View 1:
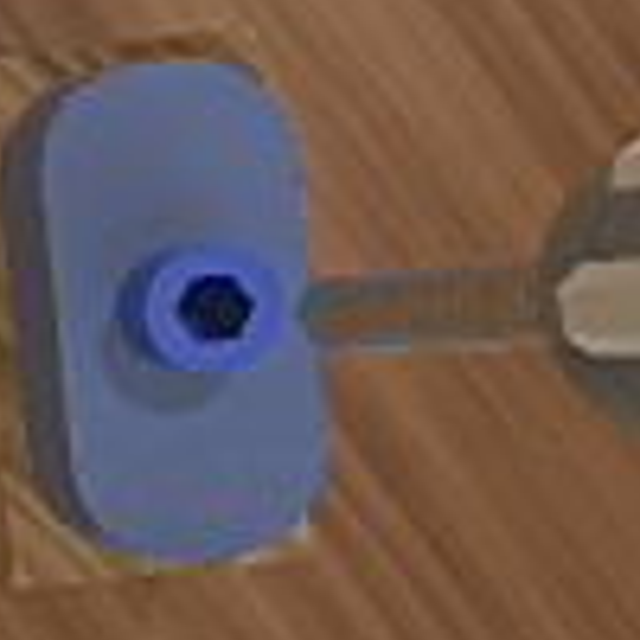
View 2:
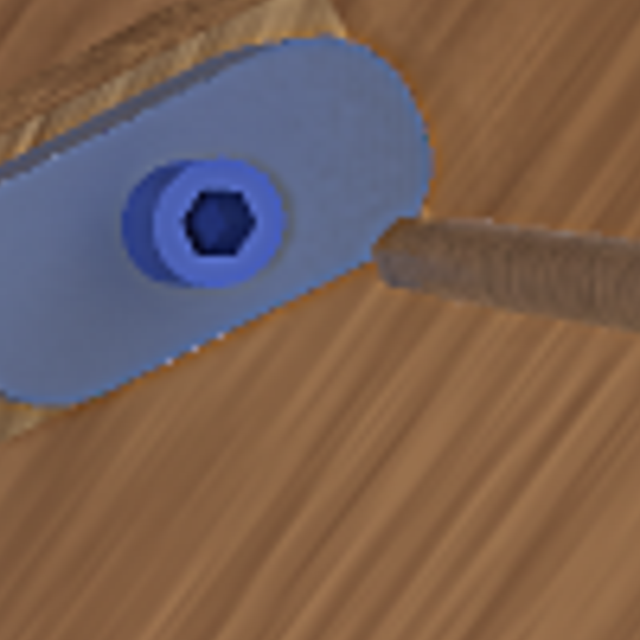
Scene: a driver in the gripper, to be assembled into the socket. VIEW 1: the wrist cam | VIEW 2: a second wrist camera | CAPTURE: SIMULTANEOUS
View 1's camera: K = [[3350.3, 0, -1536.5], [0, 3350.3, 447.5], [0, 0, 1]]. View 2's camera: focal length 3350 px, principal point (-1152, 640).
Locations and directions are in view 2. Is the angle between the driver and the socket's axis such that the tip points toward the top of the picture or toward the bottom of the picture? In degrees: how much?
3° up

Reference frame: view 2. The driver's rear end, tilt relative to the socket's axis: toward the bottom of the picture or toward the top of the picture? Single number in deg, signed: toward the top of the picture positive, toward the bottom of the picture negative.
-3

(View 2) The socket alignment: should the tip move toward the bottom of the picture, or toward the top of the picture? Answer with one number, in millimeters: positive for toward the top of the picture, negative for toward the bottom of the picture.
3.0

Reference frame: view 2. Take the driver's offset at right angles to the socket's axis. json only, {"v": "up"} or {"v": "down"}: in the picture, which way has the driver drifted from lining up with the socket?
{"v": "down"}

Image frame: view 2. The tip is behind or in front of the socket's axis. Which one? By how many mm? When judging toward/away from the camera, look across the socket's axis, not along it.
1.4 mm behind

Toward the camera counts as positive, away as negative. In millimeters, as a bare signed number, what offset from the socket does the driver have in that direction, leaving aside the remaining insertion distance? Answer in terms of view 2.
-1.4

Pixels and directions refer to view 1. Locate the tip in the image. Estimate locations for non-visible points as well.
(335, 312)

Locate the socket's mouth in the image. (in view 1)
(214, 308)

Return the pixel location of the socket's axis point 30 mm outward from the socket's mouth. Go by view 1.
(329, 308)

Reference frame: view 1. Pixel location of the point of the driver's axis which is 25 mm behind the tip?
(435, 305)

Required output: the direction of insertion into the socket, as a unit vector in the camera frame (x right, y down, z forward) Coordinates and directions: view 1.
[0.17, -0.04, 0.98]

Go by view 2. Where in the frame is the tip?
(408, 253)

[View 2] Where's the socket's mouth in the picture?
(218, 223)

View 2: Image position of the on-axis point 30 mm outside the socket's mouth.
(342, 220)

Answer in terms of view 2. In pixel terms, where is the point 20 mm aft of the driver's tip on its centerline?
(512, 268)

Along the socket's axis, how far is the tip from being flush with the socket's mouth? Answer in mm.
40.7 mm

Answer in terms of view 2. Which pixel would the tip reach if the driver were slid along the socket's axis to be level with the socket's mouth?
(232, 253)

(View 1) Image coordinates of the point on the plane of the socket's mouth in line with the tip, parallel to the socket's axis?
(178, 312)
